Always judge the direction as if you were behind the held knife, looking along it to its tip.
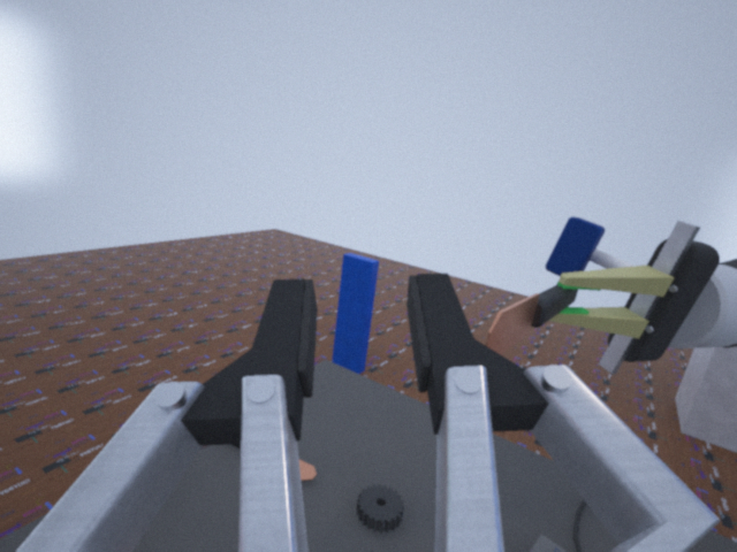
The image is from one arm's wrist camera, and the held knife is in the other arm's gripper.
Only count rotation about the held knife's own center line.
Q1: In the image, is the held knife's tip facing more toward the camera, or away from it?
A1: toward

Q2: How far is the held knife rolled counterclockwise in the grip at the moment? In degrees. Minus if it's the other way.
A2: -9
